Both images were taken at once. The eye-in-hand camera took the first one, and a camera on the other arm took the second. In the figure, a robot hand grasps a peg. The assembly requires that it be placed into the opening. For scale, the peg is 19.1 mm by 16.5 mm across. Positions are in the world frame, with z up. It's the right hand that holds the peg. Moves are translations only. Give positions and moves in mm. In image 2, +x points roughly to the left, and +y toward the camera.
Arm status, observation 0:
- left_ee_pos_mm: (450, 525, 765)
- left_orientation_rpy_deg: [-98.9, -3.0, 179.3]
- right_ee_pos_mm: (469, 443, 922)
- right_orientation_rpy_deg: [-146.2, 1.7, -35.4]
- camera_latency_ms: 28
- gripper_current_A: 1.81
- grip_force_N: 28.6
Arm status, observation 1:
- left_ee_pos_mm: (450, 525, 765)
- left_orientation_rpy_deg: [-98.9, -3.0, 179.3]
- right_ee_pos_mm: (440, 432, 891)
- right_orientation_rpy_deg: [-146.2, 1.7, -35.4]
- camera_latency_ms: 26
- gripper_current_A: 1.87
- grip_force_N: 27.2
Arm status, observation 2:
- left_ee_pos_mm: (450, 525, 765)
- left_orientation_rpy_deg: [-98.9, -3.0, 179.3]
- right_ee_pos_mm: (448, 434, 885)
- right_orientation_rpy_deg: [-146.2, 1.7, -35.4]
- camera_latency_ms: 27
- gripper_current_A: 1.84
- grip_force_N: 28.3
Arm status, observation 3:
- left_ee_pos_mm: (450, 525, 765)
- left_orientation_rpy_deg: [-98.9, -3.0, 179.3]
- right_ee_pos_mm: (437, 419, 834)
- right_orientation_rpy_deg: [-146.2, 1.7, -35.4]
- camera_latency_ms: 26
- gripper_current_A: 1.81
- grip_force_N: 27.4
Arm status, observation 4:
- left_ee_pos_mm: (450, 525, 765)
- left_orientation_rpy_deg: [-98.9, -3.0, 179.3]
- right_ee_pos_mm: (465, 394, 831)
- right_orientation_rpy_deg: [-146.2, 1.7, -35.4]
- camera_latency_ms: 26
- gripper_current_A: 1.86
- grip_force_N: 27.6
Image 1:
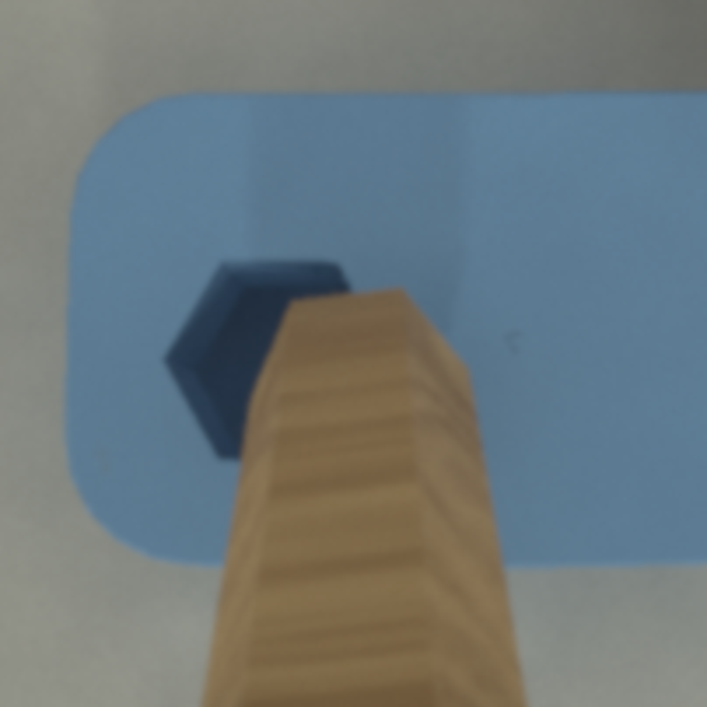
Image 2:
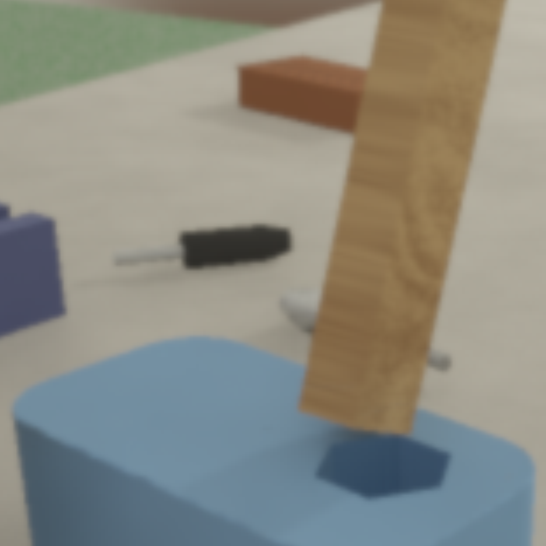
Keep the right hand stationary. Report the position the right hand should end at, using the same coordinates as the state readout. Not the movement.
(465, 394, 831)
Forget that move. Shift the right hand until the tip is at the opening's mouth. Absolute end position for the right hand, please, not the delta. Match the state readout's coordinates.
(460, 400, 827)
